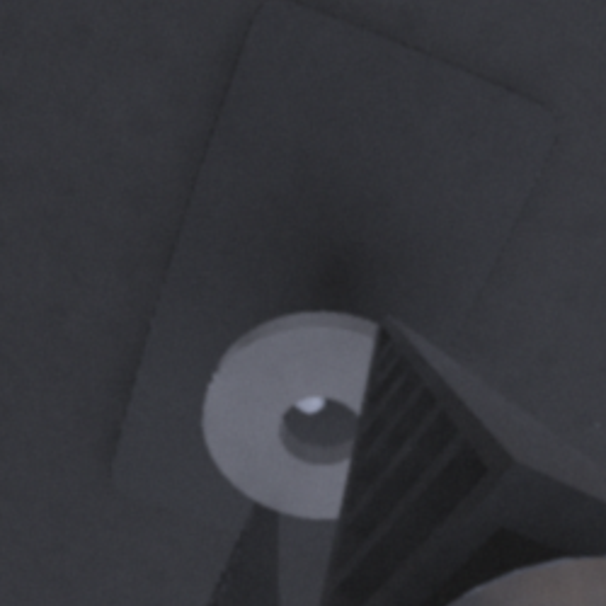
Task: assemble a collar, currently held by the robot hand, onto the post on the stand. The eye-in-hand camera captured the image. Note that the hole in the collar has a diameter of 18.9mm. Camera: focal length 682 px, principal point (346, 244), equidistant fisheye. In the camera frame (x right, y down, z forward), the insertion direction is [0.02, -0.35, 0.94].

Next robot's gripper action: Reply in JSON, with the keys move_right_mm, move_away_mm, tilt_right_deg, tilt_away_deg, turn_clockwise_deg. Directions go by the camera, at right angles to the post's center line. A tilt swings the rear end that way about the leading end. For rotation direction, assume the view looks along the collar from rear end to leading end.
{"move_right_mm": -3.4, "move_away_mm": -1.5, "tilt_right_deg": 0, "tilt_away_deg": 0, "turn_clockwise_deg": 0}
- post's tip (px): (309, 403)
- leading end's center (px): (322, 414)
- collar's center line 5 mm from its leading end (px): (321, 426)
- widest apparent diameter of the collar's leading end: 229 px
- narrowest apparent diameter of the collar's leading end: 186 px
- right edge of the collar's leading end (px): (436, 424)
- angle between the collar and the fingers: 0 degrees
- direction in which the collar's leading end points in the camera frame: [0.02, -0.35, 0.94]
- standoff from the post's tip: 1.7 mm
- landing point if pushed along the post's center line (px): (323, 410)
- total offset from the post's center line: 3.7 mm
